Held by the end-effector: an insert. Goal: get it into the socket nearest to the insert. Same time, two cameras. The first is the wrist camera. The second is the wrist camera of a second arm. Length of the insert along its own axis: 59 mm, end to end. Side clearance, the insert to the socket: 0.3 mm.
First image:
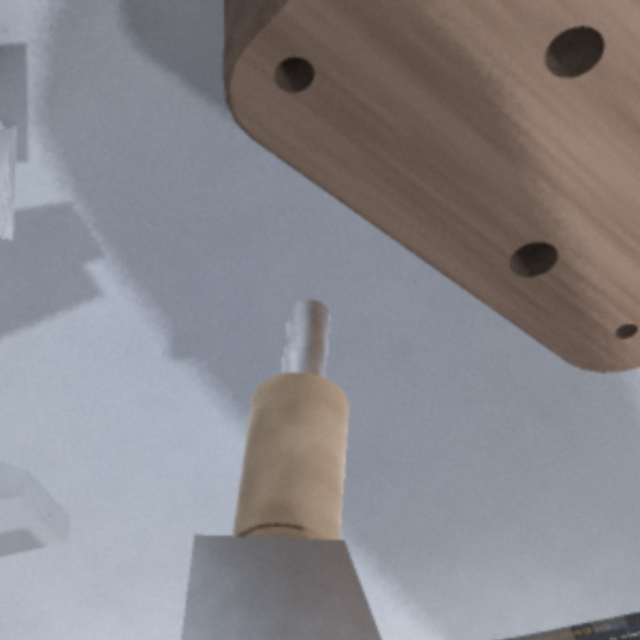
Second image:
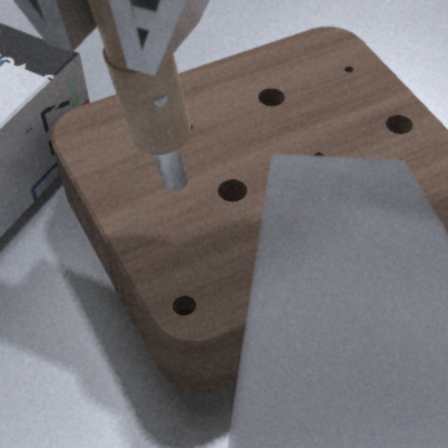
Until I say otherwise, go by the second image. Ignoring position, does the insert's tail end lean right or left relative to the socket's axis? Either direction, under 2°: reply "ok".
Left
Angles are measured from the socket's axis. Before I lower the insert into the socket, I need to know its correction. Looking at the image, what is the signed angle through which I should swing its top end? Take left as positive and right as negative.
-6°
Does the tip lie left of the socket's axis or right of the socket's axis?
Right
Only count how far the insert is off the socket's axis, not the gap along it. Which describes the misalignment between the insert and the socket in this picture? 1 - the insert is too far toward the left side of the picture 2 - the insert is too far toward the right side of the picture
2
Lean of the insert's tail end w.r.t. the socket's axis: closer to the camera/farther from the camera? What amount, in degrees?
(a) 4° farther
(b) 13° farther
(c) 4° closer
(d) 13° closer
c
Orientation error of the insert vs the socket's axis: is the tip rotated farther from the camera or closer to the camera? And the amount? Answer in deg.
Farther, 4°
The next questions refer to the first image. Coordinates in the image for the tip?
(309, 314)
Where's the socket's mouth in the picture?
(294, 75)
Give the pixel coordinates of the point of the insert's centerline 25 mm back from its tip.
(289, 501)
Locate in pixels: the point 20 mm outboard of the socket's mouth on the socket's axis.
(300, 183)
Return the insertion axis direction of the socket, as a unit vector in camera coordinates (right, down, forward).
[0.00, -0.84, 0.54]
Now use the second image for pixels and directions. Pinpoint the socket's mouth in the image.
(184, 305)
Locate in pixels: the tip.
(176, 181)
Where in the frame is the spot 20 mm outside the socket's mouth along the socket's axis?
(177, 248)
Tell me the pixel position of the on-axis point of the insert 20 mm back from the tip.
(152, 101)
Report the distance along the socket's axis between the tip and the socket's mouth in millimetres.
39.3 mm
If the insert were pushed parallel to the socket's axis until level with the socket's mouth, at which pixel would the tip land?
(189, 305)
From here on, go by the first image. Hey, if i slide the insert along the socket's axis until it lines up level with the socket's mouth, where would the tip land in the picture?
(296, 82)
